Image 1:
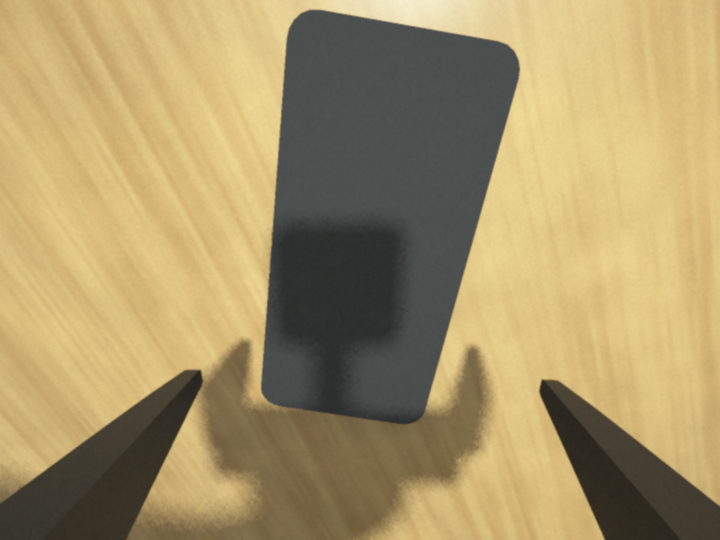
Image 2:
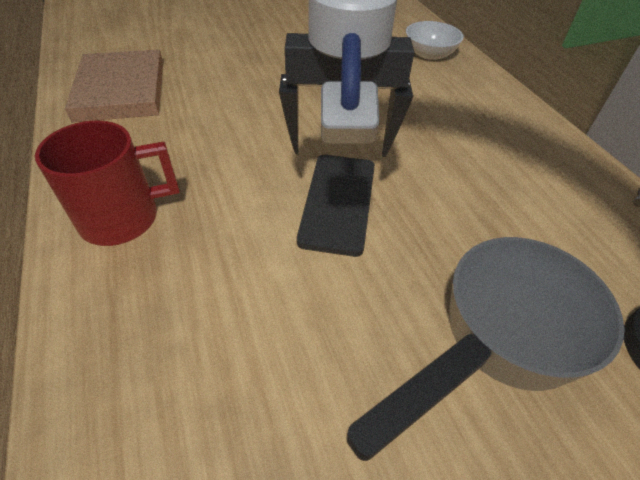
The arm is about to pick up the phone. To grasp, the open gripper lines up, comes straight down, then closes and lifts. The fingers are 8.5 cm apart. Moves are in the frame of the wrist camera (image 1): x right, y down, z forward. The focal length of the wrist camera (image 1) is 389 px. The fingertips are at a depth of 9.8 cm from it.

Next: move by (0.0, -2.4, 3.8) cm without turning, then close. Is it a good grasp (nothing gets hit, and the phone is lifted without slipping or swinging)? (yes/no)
no
